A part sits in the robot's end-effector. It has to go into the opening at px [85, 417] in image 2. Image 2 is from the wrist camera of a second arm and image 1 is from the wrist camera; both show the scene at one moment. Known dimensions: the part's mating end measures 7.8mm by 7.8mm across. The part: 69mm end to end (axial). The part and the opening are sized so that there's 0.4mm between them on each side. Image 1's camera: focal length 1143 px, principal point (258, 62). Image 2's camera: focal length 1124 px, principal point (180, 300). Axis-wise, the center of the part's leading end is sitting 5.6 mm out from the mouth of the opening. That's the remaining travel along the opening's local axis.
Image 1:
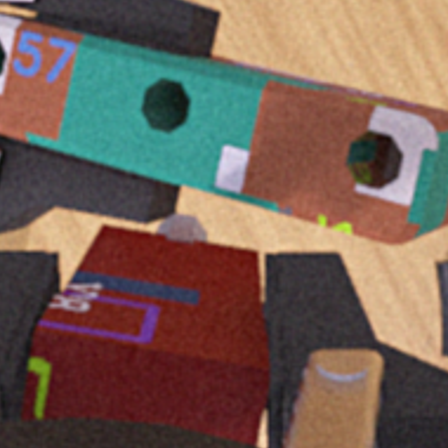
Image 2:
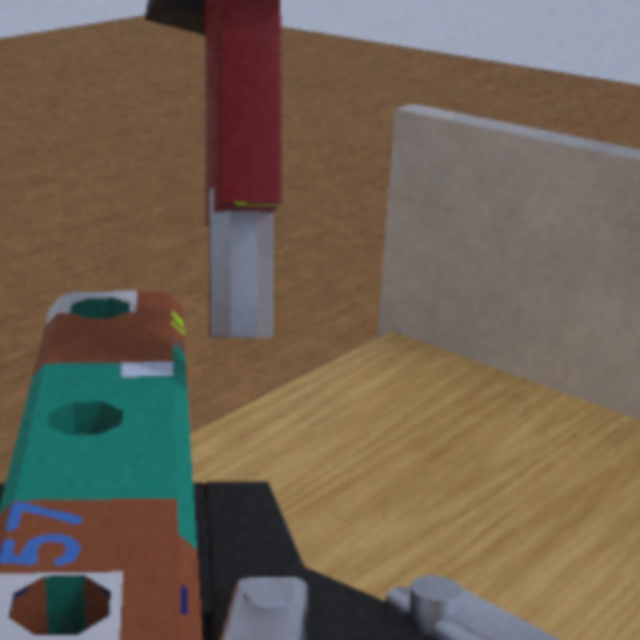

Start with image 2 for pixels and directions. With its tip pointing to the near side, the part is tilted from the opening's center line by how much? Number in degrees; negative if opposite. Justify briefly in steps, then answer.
If it were straight, the part would be seen about 68° from end-on
It's seen about 91° from end-on
Its rear end leans 91 - 68 = 23° to the far side, so its tip points to the near side
Answer: +23
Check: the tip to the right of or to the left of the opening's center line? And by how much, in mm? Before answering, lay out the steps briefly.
Tip at (240, 337), opening at (85, 417)
Gap along the axis ≈ 5.6 mm
Pushed straight in, it lands at (240, 379)
Its miss has a component of 154.7 px right
Scale that way ≈ 8.25 px/mm
Offset = 154.7 / 8.25 = 18.8 mm
Answer: 18.8 mm right
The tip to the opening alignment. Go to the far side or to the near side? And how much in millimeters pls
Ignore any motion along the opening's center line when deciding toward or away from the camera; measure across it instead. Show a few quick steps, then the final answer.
Image 2: tip at (240, 337), opening at (85, 417)
Image 1: tip at (181, 238), opening at (165, 105)
Let g be the gap along the axis, d the offset away from image 2's camera, and s the offset to the right in image 2
s ≈ 18.8 mm
In image 2 it looks 8.9 mm out along the axis: 0.9 g + 0.44 d - 0.04 s = 8.9
In image 1 it looks -2.8 mm out along the axis: 0.45 g - 0.87 d + 0.2 s = -2.8
Solving: g = 5.6 mm, d = 10.4 mm
Answer: 10.4 mm to the near side
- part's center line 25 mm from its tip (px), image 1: (172, 278)
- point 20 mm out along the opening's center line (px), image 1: (104, 104)
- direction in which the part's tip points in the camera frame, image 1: [-0.02, -0.06, 1.00]
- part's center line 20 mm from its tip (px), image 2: (240, 177)
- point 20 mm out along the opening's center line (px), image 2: (79, 255)
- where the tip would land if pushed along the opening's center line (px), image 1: (197, 234)
